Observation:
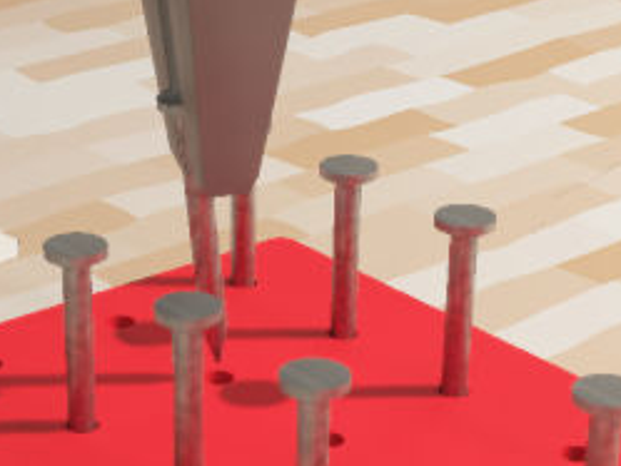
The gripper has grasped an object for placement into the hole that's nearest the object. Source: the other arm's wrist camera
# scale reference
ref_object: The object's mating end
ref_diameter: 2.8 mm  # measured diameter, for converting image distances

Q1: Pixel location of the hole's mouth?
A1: [218, 377]
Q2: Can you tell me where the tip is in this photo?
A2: [218, 362]
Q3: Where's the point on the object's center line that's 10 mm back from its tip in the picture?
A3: [208, 275]
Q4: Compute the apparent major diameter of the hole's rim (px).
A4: 33
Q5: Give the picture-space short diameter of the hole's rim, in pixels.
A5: 15
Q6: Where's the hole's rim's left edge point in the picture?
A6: [202, 377]
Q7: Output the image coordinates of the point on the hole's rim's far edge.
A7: [218, 370]
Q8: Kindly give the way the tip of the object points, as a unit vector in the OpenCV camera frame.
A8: [0.08, 0.84, 0.54]
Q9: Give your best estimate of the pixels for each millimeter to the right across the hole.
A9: 9.5
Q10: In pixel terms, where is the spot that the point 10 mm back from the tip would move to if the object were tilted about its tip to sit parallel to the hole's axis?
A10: [218, 274]
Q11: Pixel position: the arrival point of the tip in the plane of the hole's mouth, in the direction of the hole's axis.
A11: [218, 377]
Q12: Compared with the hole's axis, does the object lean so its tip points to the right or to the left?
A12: right
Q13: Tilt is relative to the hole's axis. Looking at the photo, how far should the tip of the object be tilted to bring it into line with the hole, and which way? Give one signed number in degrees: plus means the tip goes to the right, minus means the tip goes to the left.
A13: -6°
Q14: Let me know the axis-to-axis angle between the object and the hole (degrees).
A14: 6
